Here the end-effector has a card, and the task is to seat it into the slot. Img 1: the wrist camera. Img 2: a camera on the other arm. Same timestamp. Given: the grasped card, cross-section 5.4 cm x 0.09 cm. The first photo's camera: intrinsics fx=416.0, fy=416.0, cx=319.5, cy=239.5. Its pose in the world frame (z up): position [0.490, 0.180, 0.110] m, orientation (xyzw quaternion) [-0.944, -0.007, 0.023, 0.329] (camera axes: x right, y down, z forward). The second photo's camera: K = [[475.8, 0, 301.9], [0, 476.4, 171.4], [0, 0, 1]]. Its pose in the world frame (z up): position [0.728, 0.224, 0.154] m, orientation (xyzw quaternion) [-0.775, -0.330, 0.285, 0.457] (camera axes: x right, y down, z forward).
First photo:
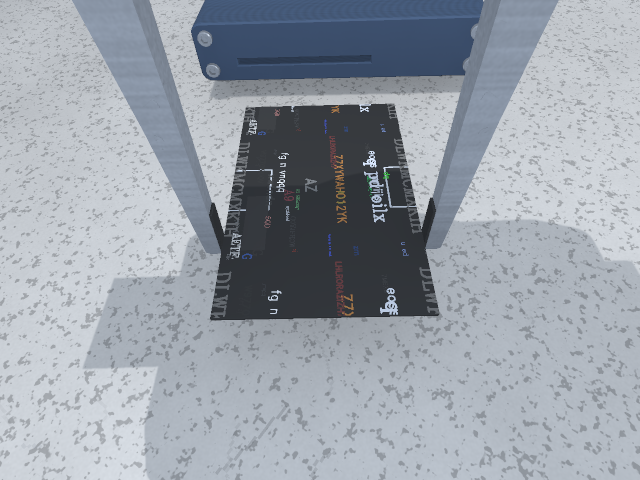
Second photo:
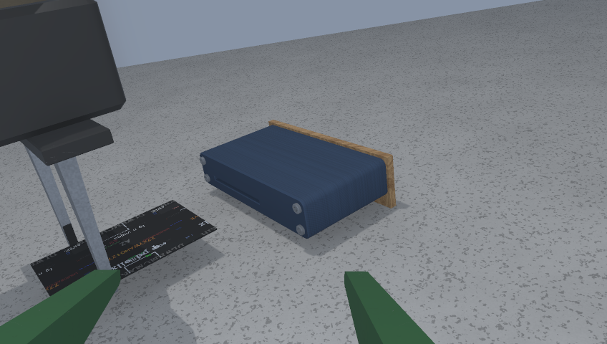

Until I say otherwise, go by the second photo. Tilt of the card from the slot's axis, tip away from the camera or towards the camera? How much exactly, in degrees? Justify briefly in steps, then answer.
If it were straight, the card would be seen about 72° from end-on
It's seen about 70° from end-on
Its rear end leans 72 - 70 = 2° towards the camera, so its tip points away from the camera
Answer: 2 deg away
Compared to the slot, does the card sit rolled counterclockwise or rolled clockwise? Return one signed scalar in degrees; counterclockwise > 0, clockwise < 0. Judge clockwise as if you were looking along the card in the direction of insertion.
-1
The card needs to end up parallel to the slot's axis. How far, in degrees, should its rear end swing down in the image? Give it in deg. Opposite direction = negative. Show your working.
Tip at (193, 213)
50 mm back along its center line: (113, 252)
If it were straight, that would be at (111, 251)
The difference has a component of 1.5 px down in the image
At about 1.85 px/mm, that's 1.5 / 1.85 = 0.8 mm
Its rear end leans asin(0.8 / 50) = 1° that way, so its tip points up in the image
Answer: -1
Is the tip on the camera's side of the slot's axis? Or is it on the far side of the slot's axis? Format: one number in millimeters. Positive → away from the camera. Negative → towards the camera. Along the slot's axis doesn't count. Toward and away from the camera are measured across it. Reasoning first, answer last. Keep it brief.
The second photo: tip at (193, 213), slot at (235, 189)
The first photo: tip at (319, 106), slot at (303, 60)
Let g be the gap along the axis, d the offset away from the second photo's camera, and s the offset downward in the second photo
s ≈ 2.9 mm
In the second photo it looks 28.3 mm out along the axis: 0.92 g + 0.39 d = 28.3
In the first photo it looks 7.5 mm across the axis (right is positive): -0.79 d + 0.61 s = 7.5
Solving: g = 33.8 mm, d = -7.3 mm
Answer: -7.3
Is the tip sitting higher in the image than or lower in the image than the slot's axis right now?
lower
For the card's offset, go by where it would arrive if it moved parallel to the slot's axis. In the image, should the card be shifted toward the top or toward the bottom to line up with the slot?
Toward the top
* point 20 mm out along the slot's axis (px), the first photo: (301, 87)
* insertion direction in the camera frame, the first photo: [0.03, -0.78, 0.62]
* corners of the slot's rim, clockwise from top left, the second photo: (214, 176), (258, 200), (259, 204), (215, 179)
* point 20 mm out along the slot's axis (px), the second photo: (208, 201)
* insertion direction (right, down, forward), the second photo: [0.77, -0.36, 0.52]
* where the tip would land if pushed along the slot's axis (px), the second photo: (241, 191)
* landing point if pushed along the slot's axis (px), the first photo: (322, 58)
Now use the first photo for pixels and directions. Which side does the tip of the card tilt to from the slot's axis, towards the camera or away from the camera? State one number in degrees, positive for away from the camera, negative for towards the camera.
0
